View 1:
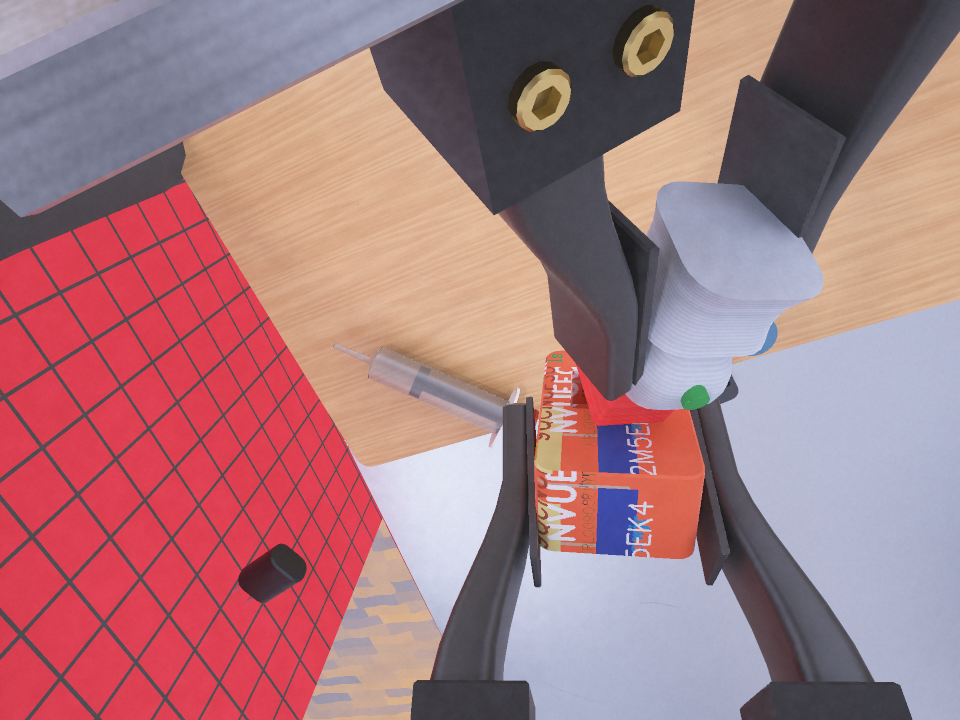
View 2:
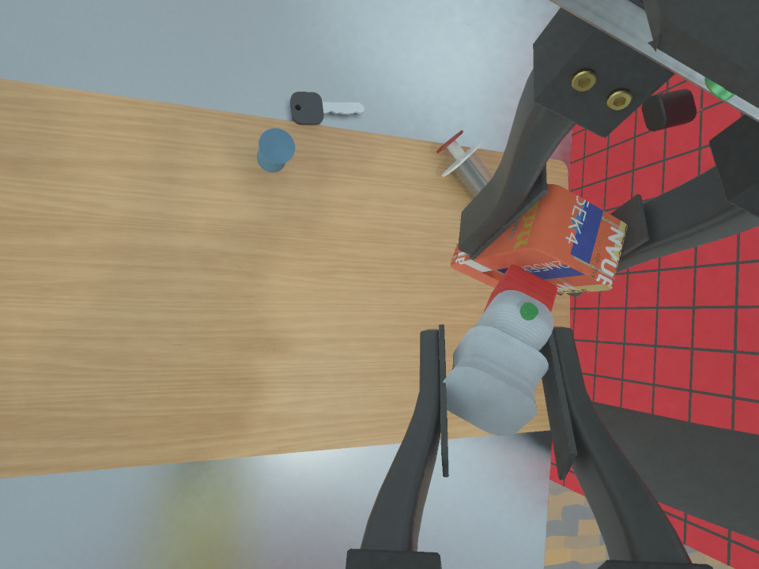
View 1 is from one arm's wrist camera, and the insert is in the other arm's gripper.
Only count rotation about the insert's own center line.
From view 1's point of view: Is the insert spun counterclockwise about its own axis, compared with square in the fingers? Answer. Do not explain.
No
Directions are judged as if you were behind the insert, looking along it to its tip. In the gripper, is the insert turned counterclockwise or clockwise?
Clockwise
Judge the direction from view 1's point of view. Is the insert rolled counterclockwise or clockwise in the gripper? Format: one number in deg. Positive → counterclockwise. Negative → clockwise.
-22.0
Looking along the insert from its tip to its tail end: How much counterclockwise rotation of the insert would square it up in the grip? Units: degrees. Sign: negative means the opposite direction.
-22.0
